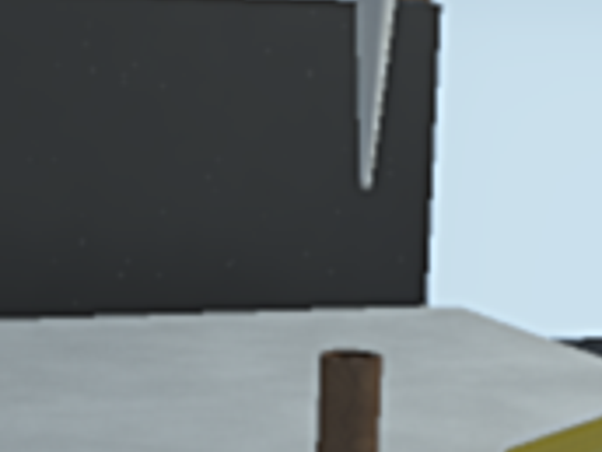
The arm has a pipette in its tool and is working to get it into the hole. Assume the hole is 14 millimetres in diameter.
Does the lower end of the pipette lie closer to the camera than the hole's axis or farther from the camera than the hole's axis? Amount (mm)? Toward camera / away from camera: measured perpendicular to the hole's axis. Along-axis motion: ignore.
Hard to tell from this view: probably between 8 mm closer and 14 mm farther. I'd look again from closer, or from another side.

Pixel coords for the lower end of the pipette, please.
[365, 186]

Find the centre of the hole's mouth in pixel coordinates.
[351, 354]

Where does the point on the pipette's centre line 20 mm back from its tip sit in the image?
[369, 111]

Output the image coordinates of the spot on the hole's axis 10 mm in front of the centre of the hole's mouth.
[352, 317]

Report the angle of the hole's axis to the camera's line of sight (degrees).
80

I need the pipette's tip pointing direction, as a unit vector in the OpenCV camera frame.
[-0.07, 0.98, 0.16]

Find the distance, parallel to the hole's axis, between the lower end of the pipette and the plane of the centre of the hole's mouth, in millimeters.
44 mm

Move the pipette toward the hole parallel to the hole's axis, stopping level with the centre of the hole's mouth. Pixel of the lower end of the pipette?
[358, 351]

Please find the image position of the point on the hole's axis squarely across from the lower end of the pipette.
[358, 188]
